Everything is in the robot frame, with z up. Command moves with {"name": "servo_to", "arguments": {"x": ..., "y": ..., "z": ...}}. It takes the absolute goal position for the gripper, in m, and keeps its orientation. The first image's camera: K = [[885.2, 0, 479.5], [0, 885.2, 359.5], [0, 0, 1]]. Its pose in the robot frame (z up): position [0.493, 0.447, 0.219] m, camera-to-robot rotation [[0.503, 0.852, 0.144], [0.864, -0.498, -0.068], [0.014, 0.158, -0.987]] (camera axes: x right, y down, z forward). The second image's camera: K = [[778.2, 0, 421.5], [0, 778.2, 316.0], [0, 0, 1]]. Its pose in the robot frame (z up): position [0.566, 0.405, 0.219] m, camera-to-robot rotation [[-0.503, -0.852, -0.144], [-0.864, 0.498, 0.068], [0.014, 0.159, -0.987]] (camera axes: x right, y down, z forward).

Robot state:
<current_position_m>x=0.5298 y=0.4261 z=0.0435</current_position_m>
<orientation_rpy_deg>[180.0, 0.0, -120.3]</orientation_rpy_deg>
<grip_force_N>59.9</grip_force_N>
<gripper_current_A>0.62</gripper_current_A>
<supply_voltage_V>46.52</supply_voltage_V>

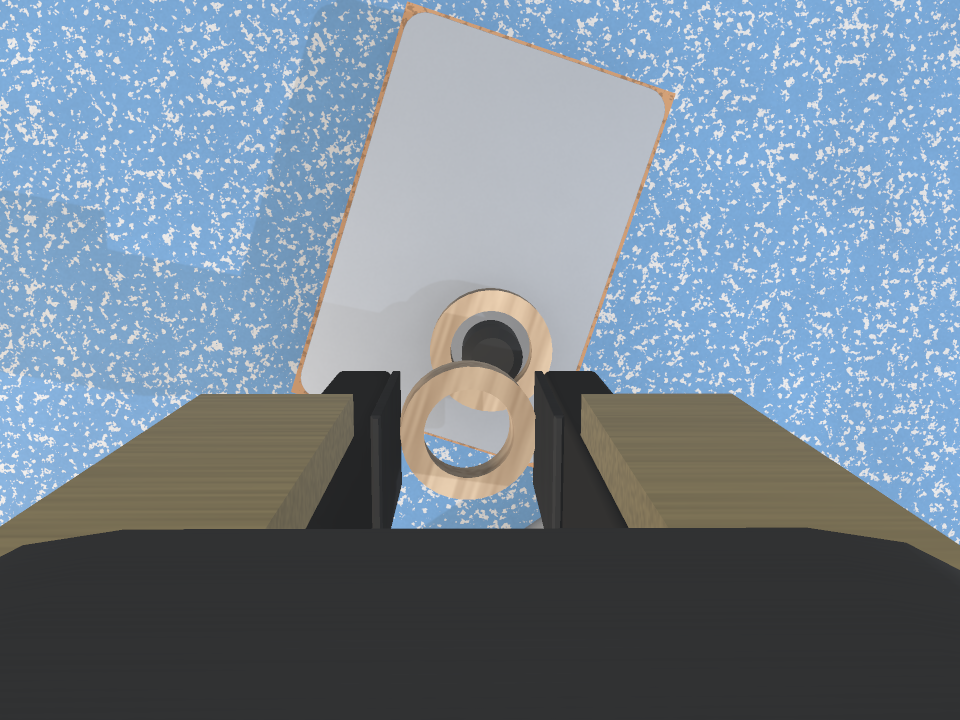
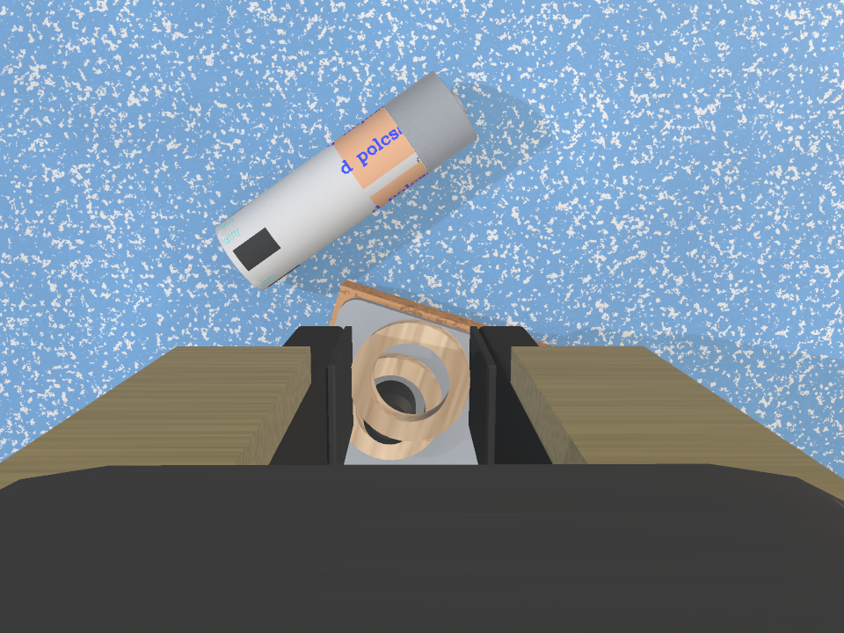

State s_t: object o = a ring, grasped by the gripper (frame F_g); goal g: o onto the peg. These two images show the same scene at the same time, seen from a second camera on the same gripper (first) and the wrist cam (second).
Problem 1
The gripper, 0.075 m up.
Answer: {"name": "servo_to", "arguments": {"x": 0.5298, "y": 0.4261, "z": 0.1185}}

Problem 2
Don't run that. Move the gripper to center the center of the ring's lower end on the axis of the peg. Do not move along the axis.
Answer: {"name": "servo_to", "arguments": {"x": 0.5216, "y": 0.4373, "z": 0.0435}}
